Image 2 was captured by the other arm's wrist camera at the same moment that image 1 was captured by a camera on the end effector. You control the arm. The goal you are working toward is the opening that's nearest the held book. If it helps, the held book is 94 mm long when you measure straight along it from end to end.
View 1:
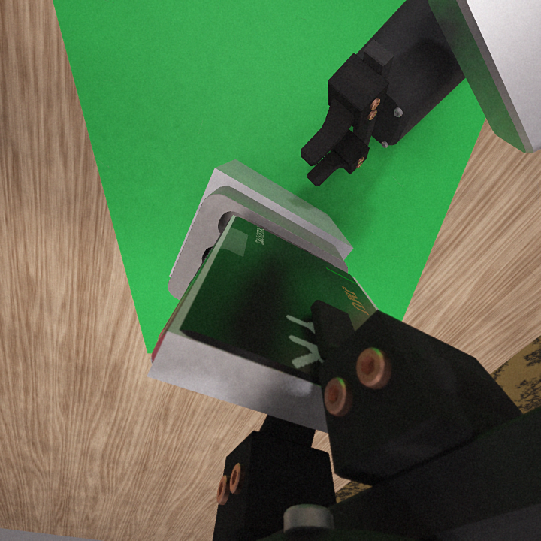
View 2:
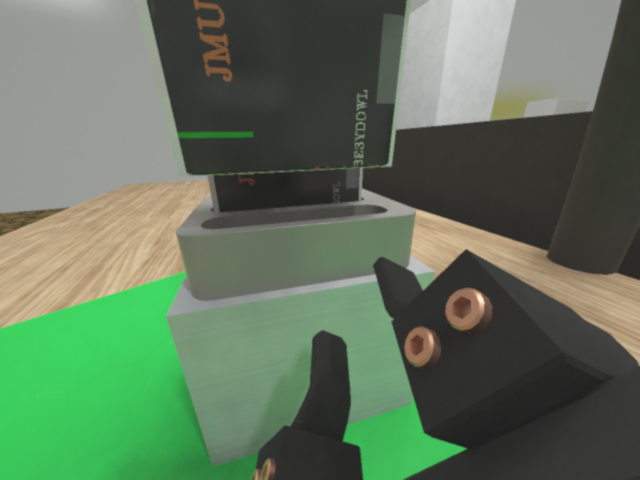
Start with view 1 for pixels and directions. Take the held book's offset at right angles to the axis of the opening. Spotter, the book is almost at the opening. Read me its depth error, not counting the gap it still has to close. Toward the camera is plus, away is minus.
+5.1 mm

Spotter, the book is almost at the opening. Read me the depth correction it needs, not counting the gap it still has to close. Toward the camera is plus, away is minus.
-5.1 mm

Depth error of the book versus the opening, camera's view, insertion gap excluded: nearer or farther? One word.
nearer

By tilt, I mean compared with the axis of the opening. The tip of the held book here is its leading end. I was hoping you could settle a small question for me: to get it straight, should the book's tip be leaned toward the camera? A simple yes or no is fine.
Yes

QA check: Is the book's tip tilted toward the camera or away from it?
The tip is tilted 3° away from the camera.

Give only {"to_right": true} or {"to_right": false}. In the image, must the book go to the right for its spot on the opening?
{"to_right": false}

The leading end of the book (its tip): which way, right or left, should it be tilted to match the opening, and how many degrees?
Right, 2°

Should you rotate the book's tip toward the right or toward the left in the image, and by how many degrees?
Toward the right, 2°

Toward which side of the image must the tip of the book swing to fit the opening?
Right
